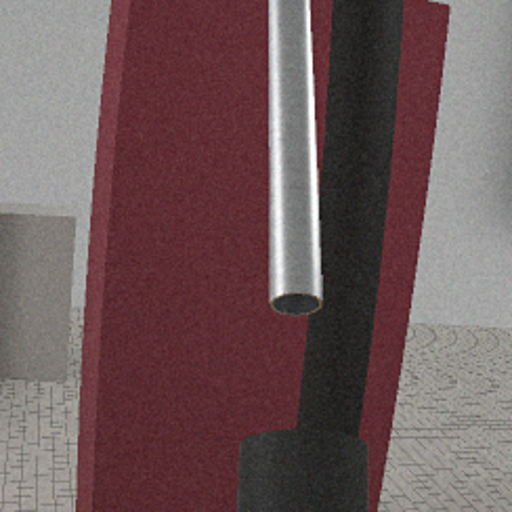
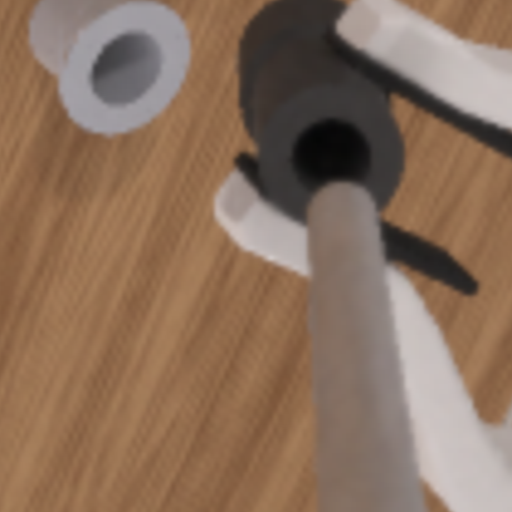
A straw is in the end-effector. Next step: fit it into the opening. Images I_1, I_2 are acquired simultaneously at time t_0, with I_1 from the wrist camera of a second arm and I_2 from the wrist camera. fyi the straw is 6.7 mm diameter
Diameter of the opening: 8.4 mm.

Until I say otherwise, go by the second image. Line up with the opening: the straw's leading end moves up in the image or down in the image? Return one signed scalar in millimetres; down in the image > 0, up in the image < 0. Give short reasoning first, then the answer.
Tip at [341, 216], opening at [331, 158]
Gap along the axis ≈ 18.5 mm
Pushed straight in, it lands at [331, 172]
Its miss has a component of 14.0 px down in the image
Scale that way ≈ 9.44 px/mm
Offset = 14.0 / 9.44 = 1.5 mm
Answer: -1.5
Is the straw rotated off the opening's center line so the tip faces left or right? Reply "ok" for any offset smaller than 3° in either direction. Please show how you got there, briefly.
Tip at [341, 216]
50 mm back along its center line: [360, 399]
If it were straight, that would be at [385, 390]
The difference has a component of 24.8 px left
At about 14.02 px/mm, that's 24.8 / 14.02 = 1.8 mm
Its tail end leans asin(1.8 / 50) = 2° that way, so its tip points right
Answer: ok
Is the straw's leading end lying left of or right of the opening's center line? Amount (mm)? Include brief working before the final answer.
Tip at [341, 216], opening at [331, 158]
Gap along the axis ≈ 18.5 mm
Pushed straight in, it lands at [331, 172]
Its miss has a component of 0.4 px left
Scale that way ≈ 9.57 px/mm
Offset = 0.4 / 9.57 = 0.0 mm
Answer: 0.0 mm
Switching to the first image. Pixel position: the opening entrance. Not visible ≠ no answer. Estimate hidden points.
[303, 447]
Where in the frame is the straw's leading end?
[296, 304]
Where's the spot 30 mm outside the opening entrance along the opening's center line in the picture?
[306, 230]
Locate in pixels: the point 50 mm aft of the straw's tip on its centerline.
[289, 21]
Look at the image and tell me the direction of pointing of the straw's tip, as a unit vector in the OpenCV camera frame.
[0.01, 0.92, -0.39]
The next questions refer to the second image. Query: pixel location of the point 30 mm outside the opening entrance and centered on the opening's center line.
[350, 232]
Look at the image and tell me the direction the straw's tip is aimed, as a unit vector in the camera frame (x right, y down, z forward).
[-0.02, -0.23, 0.97]
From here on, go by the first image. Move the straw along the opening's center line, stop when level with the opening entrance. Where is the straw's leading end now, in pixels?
[294, 445]
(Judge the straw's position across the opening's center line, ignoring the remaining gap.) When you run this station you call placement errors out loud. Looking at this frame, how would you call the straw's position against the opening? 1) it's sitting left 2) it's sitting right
1
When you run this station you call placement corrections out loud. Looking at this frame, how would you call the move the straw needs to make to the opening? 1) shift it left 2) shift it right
2
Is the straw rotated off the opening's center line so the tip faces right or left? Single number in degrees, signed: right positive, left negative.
2
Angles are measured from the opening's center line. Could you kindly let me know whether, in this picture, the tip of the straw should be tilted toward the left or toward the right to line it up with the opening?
The tip should be tilted toward the left.
